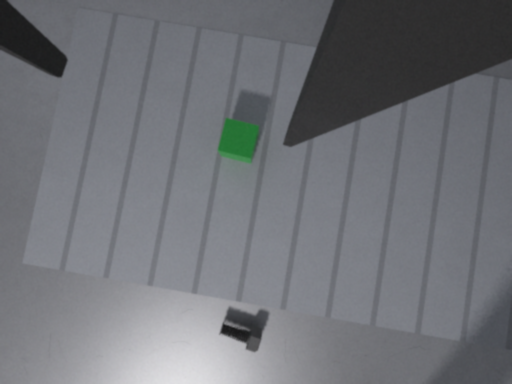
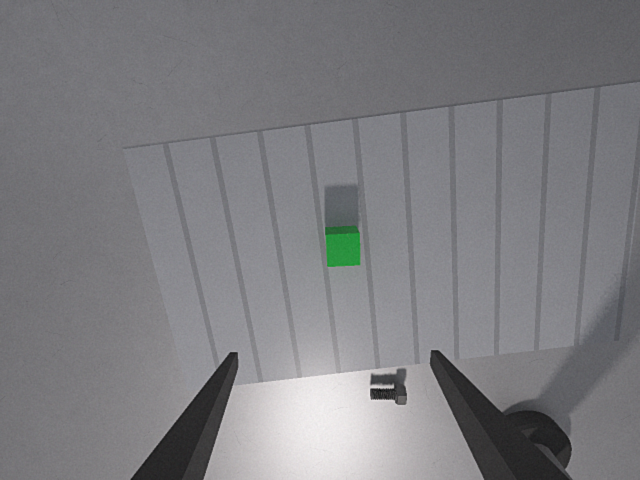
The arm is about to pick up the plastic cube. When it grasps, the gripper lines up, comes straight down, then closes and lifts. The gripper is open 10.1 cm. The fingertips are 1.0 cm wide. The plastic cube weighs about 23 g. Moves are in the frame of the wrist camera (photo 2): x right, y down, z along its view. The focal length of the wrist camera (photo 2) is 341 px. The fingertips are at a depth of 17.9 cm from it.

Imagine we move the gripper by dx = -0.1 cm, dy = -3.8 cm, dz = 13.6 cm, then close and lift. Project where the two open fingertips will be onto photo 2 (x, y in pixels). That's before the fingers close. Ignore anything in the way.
(272, 266) and (381, 265)

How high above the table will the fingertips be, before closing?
1.5 cm

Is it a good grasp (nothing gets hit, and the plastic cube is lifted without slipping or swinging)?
No.
